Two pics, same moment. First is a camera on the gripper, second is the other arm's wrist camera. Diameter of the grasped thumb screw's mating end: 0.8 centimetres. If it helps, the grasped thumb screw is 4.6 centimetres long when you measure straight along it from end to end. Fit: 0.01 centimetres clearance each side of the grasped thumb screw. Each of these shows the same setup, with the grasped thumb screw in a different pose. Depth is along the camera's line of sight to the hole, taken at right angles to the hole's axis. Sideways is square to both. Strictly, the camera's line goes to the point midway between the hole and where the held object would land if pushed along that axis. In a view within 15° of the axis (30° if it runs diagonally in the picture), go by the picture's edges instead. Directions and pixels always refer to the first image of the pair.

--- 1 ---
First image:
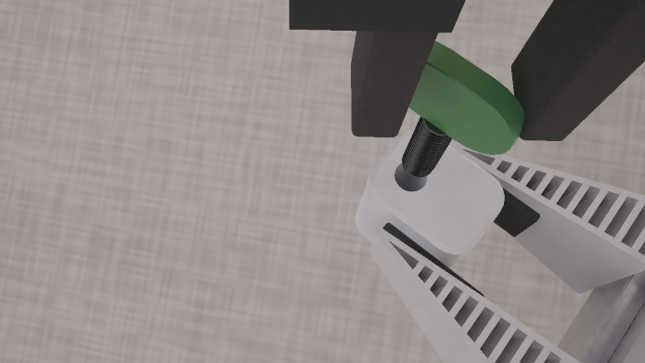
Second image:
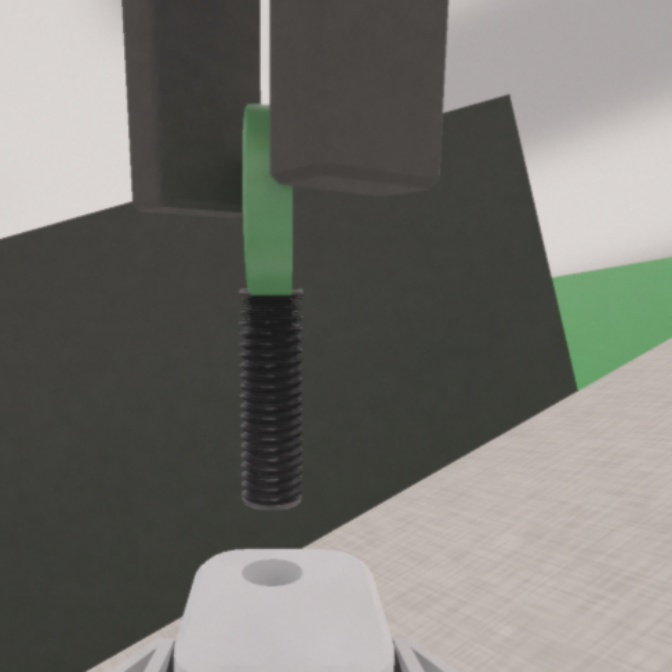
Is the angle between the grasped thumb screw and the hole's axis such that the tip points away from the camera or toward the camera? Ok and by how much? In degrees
0°

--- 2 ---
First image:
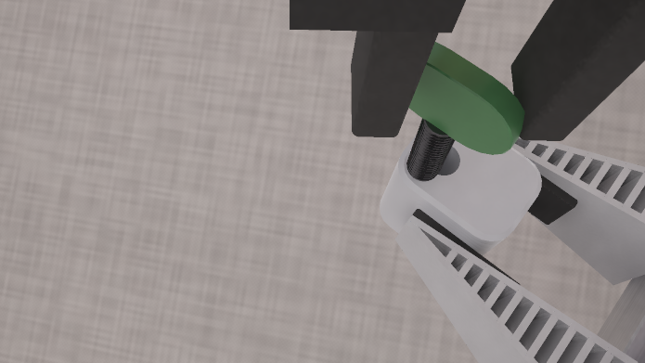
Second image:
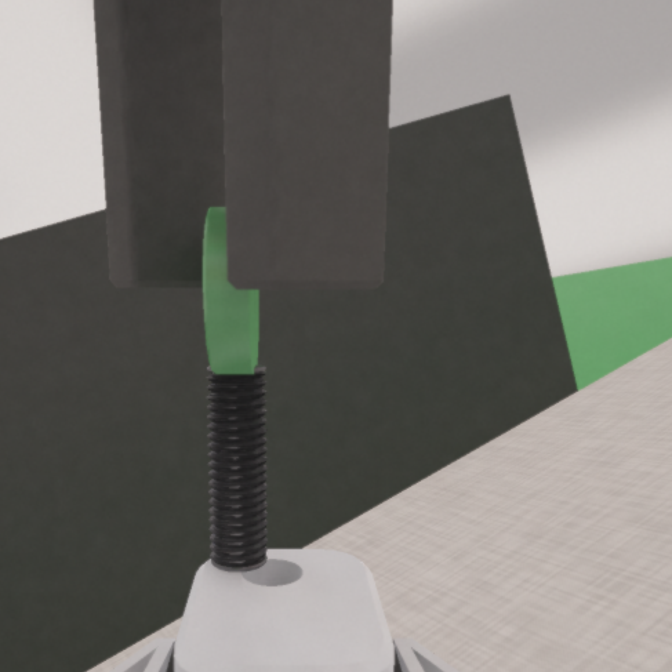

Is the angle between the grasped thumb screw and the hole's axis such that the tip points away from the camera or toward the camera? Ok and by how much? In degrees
0°

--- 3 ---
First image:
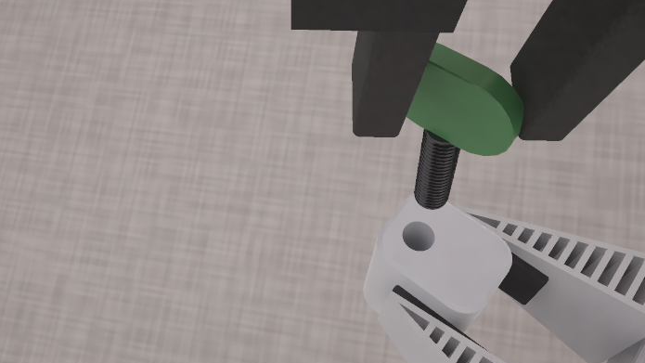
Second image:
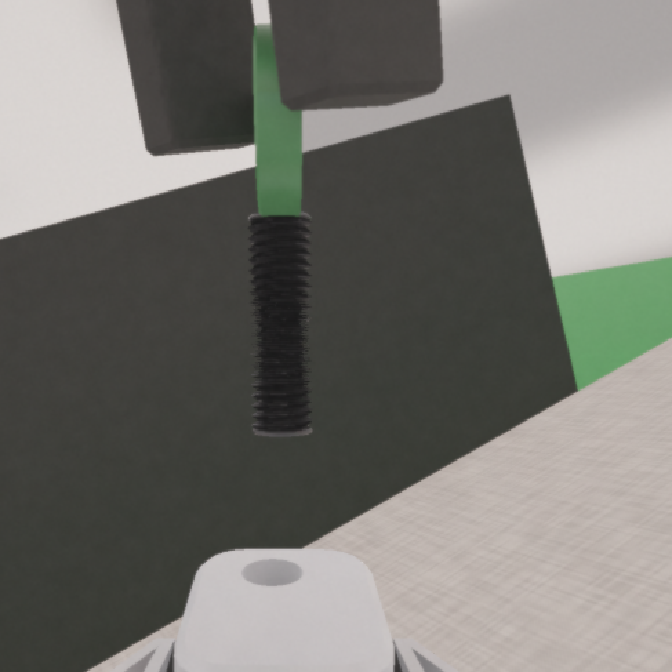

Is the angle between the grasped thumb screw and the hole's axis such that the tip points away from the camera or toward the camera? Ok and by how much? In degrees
toward, 1°

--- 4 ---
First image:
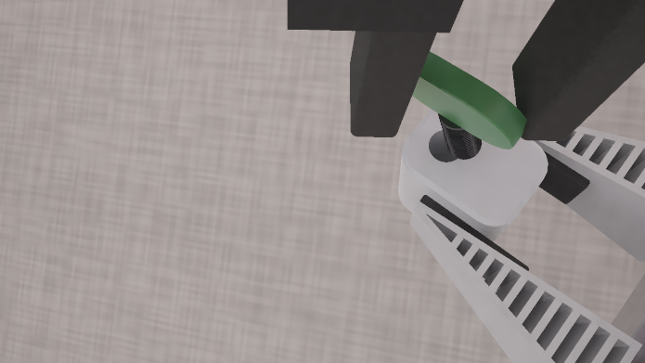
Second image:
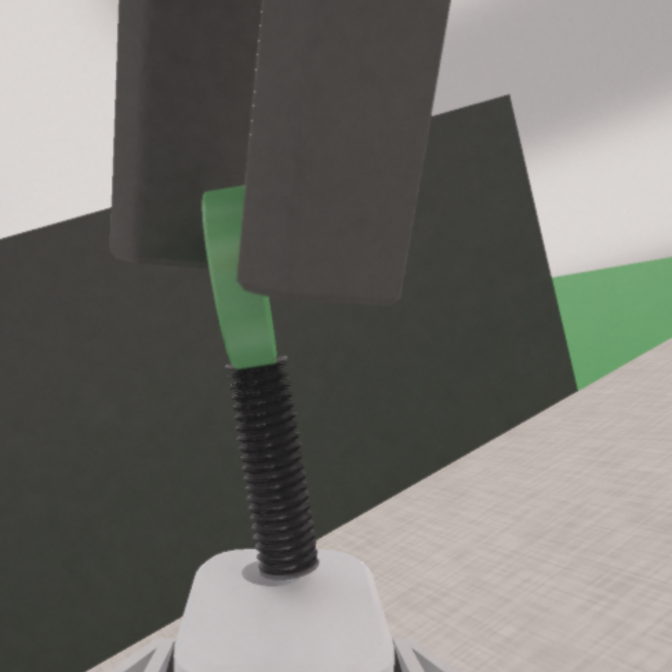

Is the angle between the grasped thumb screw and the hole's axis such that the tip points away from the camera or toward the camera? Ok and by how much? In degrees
away, 7°

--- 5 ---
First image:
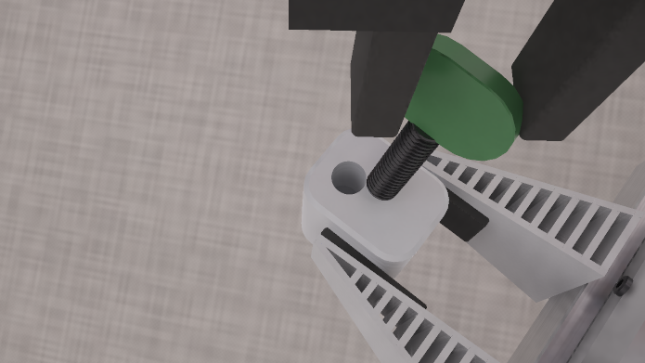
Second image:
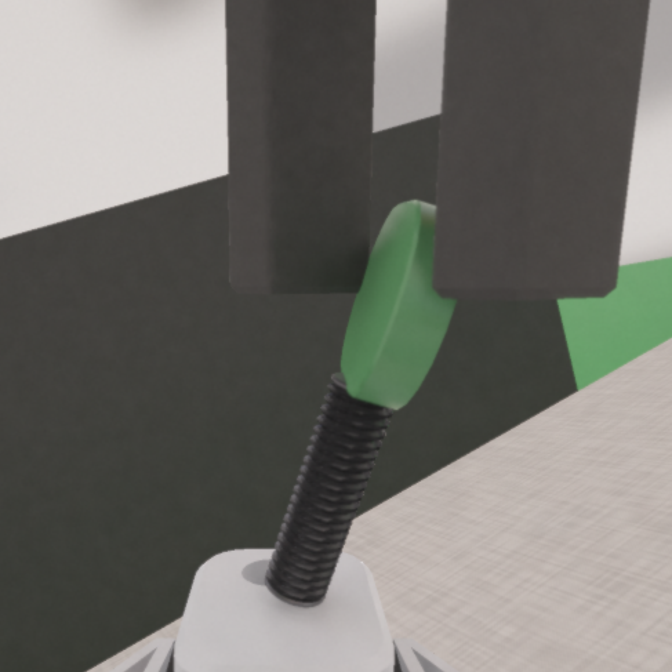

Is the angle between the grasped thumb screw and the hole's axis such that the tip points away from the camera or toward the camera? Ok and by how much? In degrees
toward, 14°
